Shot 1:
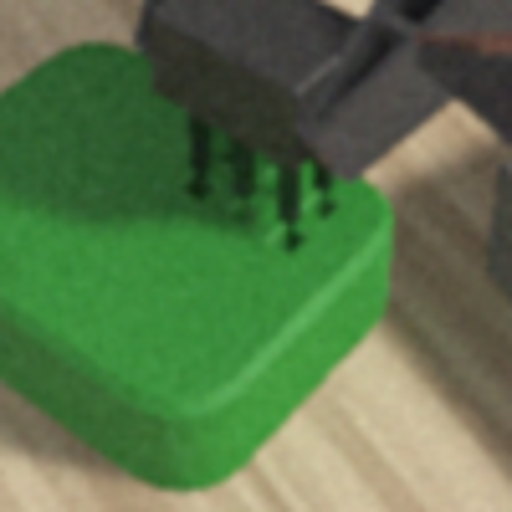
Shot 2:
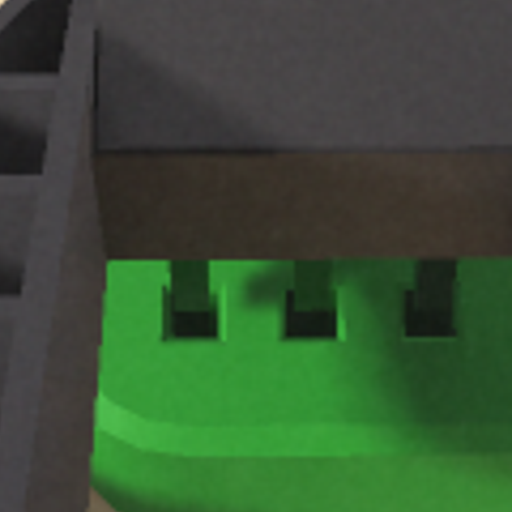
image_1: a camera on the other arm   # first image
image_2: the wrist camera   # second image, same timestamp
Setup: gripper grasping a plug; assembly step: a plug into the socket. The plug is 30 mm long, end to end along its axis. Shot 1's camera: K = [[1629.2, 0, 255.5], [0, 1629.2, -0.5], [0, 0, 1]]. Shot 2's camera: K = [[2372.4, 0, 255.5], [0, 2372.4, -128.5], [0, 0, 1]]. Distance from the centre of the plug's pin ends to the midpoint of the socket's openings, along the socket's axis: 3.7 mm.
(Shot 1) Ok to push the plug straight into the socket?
Yes. It's lined up and straight, so guide it straight in.
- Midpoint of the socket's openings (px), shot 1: x=261, y=195
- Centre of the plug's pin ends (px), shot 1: x=262, y=177
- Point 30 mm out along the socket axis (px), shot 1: x=260, y=39
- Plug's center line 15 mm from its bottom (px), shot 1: x=261, y=100
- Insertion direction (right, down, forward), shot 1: [0.01, 0.77, 0.64]
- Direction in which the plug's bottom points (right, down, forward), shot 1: [0.01, 0.77, 0.64]
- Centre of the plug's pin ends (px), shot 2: x=311, y=238
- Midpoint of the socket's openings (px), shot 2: x=311, y=257
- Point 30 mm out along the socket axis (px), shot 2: x=314, y=44
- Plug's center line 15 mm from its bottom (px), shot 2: x=312, y=136
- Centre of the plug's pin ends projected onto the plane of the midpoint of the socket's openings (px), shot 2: x=310, y=260
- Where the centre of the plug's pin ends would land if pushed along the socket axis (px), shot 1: x=262, y=194
